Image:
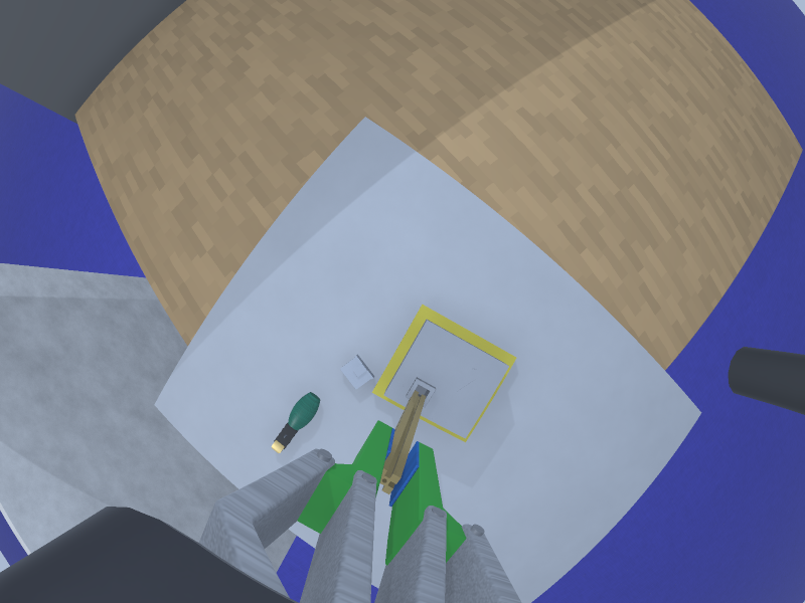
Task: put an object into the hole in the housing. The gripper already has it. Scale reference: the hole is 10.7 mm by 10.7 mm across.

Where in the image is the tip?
(417, 398)
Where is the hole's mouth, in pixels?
(420, 393)
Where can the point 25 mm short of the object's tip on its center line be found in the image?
(413, 407)
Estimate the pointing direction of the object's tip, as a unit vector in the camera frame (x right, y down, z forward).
[0.14, 0.00, 0.99]
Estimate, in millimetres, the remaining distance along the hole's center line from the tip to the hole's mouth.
Hard to tell when looking along the axis: roughly 0 to 13 mm. A side view would settle it.
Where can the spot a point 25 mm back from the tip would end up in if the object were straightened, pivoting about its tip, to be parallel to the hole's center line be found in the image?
(417, 407)
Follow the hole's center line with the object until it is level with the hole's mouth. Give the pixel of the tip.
(417, 398)
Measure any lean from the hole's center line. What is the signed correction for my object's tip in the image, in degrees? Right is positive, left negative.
-5.3°
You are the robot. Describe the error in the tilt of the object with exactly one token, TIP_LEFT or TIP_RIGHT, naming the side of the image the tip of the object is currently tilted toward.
TIP_RIGHT
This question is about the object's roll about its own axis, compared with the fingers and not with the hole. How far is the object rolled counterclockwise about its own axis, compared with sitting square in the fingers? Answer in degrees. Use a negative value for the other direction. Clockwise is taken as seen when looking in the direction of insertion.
+0.1
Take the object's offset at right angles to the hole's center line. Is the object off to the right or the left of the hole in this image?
The left
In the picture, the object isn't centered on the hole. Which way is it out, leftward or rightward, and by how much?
Leftward, 2.7 mm
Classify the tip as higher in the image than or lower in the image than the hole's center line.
lower
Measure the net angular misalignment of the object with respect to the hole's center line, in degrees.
5.3
